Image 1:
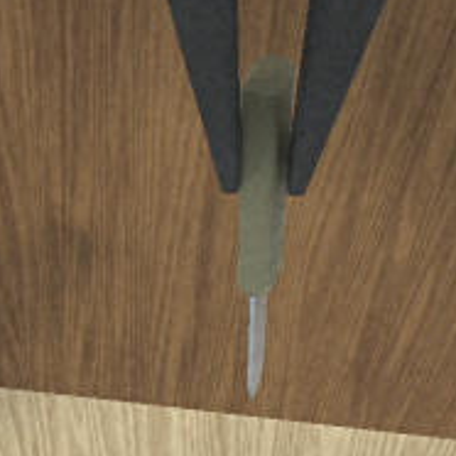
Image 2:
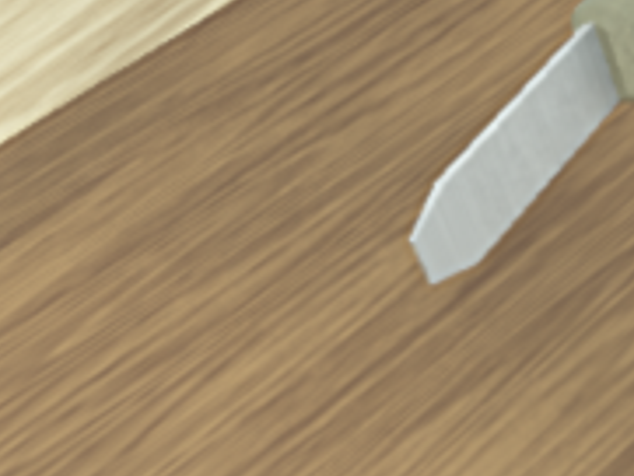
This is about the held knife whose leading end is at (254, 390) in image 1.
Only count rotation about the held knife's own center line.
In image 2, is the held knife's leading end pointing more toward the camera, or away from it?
toward

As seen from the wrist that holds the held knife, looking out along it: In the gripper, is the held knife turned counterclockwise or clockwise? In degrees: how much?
17° clockwise

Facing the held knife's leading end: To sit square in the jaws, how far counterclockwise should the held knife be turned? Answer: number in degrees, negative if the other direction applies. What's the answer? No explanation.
-17
